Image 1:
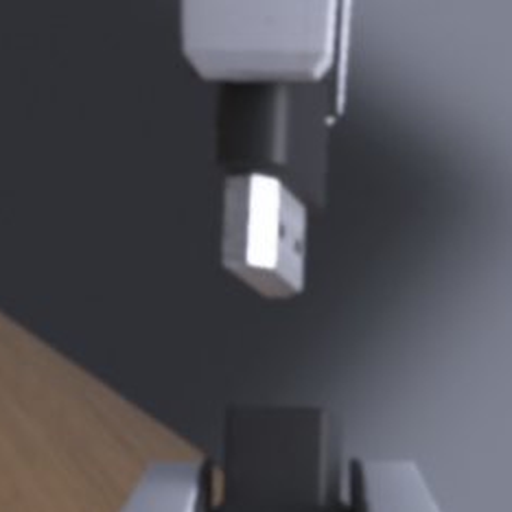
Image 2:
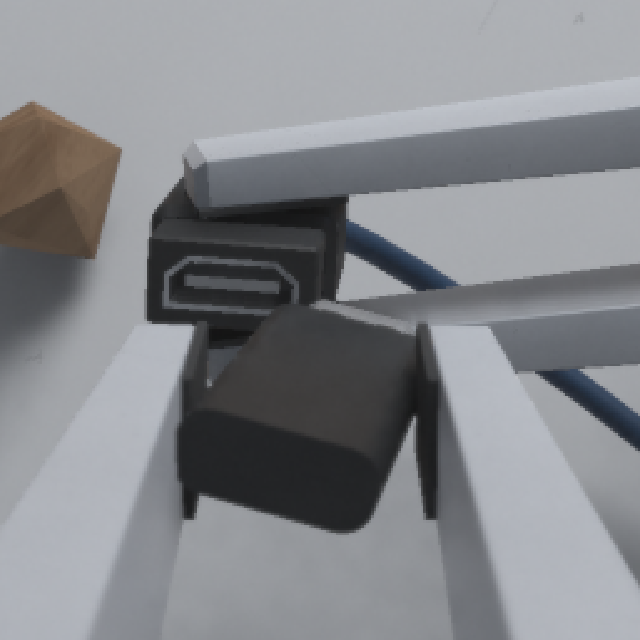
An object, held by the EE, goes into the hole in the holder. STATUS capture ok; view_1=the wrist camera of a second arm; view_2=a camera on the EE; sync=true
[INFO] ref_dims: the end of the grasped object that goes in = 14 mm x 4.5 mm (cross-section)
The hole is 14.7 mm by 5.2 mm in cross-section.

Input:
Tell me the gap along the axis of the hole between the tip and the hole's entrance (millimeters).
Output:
12 mm
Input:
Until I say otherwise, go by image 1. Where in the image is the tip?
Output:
[266, 281]
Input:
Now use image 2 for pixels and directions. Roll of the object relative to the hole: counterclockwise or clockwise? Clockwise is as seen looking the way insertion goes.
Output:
clockwise
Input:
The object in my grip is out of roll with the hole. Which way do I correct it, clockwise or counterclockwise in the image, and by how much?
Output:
Counterclockwise, by 9°.
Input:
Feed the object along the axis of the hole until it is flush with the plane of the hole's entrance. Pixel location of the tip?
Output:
[366, 300]
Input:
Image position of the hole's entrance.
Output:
[231, 286]
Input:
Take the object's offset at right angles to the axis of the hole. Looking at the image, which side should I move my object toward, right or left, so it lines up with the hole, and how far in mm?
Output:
Left, 16 mm
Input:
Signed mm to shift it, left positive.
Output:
16 mm
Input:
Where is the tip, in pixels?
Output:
[360, 329]
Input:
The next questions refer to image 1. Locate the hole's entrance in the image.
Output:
[287, 409]
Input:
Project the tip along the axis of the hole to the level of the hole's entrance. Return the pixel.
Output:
[262, 404]
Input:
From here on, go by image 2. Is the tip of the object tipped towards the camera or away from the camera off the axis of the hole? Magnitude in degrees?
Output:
towards, 2°
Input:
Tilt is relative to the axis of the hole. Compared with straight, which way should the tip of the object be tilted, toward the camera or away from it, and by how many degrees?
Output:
Away from the camera, 2°
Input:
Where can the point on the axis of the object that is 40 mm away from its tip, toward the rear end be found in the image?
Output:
[286, 452]
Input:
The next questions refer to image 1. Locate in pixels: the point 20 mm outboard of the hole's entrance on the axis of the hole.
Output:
[293, 228]
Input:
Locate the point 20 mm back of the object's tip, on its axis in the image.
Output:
[274, 89]
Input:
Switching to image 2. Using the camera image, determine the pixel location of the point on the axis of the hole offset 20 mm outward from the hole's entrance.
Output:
[208, 332]
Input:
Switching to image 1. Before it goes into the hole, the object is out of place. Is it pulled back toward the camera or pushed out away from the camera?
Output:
Pulled back
